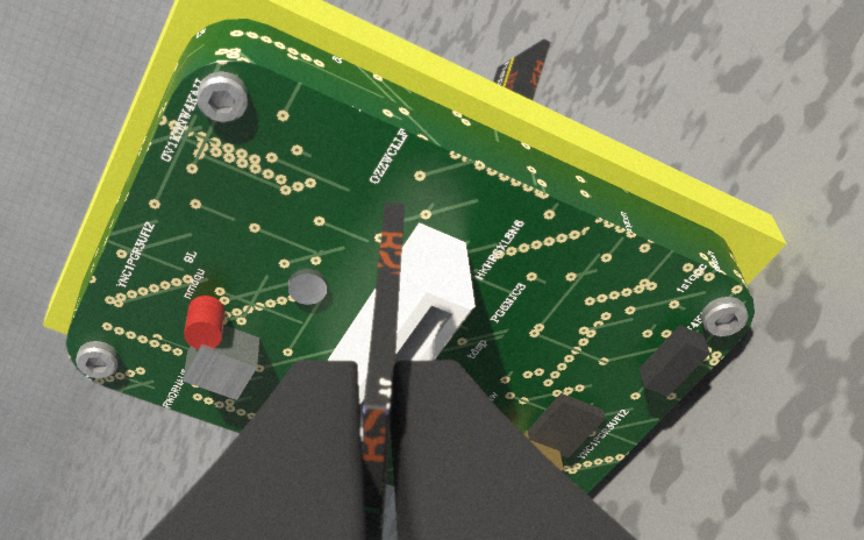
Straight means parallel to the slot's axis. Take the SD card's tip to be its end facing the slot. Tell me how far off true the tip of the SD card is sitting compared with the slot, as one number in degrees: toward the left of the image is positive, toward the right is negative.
-5°

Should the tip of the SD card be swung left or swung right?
It should be swung left.

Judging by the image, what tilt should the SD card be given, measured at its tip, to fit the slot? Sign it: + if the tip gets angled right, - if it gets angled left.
-5°

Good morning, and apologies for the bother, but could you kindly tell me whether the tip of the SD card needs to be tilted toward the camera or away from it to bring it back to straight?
Toward

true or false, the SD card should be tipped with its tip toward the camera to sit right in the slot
true

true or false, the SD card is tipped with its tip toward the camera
false

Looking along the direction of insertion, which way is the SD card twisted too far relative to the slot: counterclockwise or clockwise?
counterclockwise

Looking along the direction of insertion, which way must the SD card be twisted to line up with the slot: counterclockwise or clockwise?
clockwise

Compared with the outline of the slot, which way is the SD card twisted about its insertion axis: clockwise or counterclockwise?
It's twisted counterclockwise.

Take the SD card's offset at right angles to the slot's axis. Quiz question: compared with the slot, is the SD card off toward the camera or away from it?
Toward it

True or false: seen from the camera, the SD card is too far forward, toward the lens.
True
